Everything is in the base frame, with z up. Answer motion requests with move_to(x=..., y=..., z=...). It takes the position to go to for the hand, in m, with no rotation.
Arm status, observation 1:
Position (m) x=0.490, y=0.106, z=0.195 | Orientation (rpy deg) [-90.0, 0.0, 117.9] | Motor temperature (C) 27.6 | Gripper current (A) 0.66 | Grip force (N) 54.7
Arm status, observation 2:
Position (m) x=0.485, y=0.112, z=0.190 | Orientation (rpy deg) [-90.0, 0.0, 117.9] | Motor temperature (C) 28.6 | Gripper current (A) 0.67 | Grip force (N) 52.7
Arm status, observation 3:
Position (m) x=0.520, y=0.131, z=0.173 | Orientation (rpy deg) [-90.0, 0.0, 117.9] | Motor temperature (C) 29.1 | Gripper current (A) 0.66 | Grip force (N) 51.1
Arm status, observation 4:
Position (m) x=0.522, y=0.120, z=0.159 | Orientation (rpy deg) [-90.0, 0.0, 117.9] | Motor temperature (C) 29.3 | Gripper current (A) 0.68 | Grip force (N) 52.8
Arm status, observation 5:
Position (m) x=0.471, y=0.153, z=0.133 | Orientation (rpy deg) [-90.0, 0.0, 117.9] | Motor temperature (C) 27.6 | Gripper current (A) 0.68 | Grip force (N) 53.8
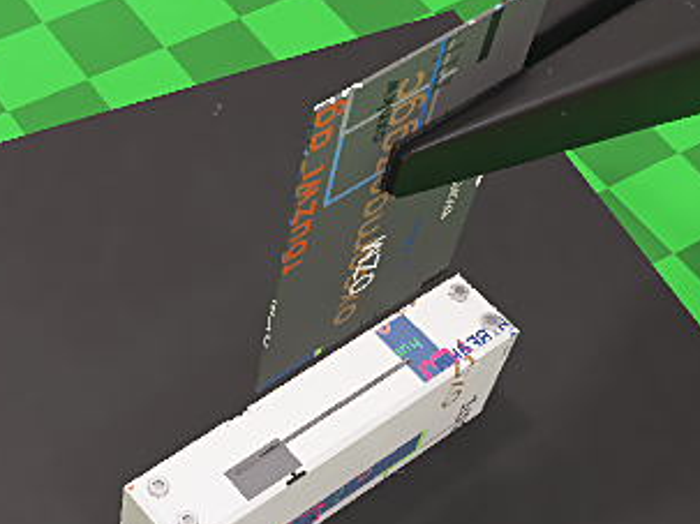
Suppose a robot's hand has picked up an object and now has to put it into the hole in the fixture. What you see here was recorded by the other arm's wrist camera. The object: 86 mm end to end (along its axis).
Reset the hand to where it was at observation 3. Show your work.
Now at x=0.471, y=0.153, z=0.133
Move by x=0.049, y=-0.022, z=0.040
x: 0.471 + 0.049 = 0.520
y: 0.153 - 0.022 = 0.131
z: 0.133 + 0.040 = 0.173
Answer: move_to(x=0.520, y=0.131, z=0.173)

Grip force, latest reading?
53.8 N

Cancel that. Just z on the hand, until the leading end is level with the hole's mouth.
move_to(x=0.471, y=0.153, z=0.098)
